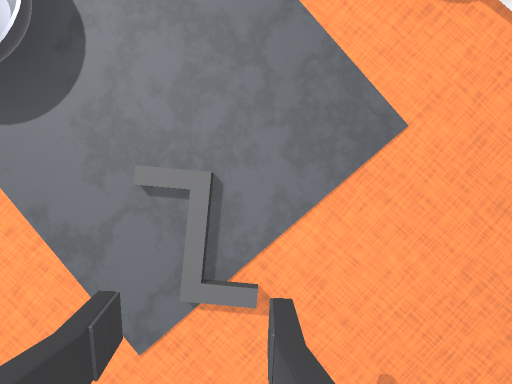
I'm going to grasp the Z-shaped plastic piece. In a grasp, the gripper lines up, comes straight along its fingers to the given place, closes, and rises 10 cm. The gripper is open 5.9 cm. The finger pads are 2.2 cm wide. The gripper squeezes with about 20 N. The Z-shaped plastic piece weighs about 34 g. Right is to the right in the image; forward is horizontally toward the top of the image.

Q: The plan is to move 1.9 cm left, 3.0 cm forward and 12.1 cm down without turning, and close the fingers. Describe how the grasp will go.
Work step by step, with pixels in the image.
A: Open fingertips: [161, 221] and [238, 224]
Their height above the table: 0.8 cm
Way in: clear.
The fingers overlap it by 0.9 cm from their tips.
Width at the pads: 1.5 cm
Once gripped, the pads press on it head-on.
Weight: about 34 g
Center of mass: [197, 235]
The pads can hold that.
Answer: It's held firmly, and lifts cleanly.

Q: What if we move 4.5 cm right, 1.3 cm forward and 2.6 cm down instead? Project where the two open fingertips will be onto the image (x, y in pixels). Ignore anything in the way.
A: [237, 269] and [360, 273]

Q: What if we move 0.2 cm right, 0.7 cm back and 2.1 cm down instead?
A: [144, 315] and [272, 321]

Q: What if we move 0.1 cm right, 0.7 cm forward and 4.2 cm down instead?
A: [157, 275] and [268, 279]
